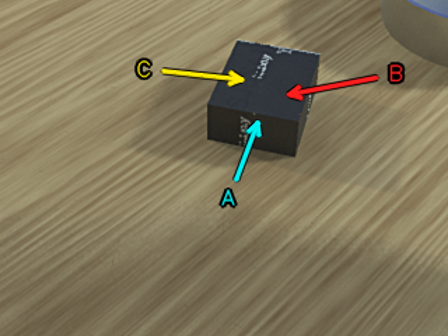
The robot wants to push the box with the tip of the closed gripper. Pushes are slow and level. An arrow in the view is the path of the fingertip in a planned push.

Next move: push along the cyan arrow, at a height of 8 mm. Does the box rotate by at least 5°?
No

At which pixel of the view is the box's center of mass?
(264, 95)

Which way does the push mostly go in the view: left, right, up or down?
up

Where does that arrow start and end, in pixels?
From (236, 179) to (257, 122)
